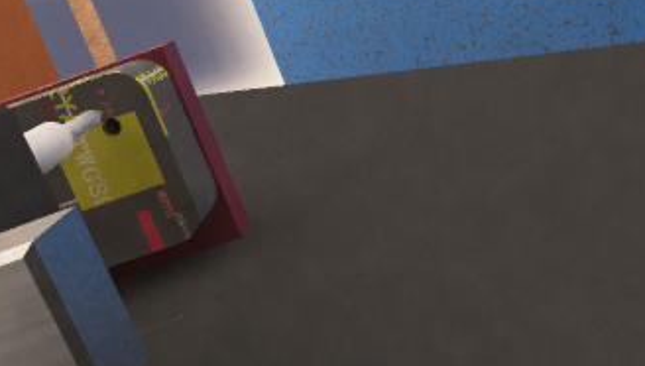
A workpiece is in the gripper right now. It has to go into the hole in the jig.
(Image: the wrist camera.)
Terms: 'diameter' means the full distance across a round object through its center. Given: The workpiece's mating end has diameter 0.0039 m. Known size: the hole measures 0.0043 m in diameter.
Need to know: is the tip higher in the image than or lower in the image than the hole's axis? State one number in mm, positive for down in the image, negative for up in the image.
-3.7
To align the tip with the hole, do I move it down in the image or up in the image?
Down
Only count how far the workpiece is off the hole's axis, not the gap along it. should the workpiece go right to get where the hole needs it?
yes
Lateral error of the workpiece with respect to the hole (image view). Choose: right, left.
Left
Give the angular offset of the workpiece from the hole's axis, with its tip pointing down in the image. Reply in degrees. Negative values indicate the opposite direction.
0
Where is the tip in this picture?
[101, 112]
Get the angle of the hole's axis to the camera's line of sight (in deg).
25
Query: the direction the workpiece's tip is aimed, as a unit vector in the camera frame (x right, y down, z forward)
[-0.01, -0.19, 0.98]
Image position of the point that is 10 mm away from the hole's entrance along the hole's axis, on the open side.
[94, 139]
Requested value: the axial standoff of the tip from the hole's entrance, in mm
1.1
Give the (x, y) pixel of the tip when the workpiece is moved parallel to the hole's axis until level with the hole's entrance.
[103, 111]
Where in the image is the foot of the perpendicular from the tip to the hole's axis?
[109, 128]
